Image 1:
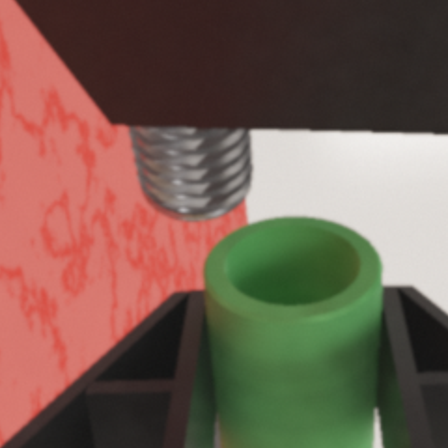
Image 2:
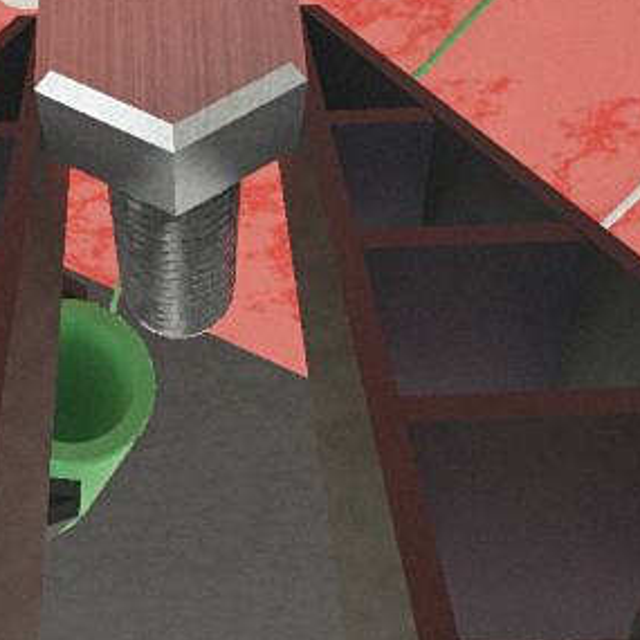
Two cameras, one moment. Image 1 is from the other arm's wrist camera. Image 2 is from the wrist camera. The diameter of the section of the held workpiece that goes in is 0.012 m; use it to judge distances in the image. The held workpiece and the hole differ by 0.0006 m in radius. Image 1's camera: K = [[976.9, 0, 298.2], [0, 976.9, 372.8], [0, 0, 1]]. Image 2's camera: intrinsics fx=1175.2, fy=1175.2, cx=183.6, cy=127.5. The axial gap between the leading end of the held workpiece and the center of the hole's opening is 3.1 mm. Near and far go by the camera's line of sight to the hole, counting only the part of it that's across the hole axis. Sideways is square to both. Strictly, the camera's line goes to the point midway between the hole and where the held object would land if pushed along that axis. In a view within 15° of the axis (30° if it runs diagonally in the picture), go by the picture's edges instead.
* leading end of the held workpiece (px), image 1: (196, 181)
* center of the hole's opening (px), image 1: (292, 263)
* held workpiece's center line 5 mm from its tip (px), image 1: (192, 145)
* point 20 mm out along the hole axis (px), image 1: (287, 66)
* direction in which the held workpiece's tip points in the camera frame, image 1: [0.00, 0.54, 0.84]
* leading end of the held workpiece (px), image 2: (178, 286)
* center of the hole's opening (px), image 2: (70, 378)
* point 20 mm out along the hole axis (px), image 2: (110, 295)
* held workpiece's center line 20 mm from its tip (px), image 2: (175, 193)
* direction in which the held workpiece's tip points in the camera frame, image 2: [0.01, 0.53, 0.85]
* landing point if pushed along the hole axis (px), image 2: (171, 299)
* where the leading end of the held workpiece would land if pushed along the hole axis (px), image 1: (199, 207)
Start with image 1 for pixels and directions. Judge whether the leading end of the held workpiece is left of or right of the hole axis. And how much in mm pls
9.0 mm left
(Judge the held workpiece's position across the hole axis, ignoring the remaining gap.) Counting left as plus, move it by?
-9.0 mm
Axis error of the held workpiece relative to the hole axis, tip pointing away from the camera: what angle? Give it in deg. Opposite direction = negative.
15.1
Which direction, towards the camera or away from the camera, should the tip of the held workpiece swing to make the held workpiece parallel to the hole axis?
towards
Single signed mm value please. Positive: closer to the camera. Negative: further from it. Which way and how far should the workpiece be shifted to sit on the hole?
10.9
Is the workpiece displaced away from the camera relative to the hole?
Yes
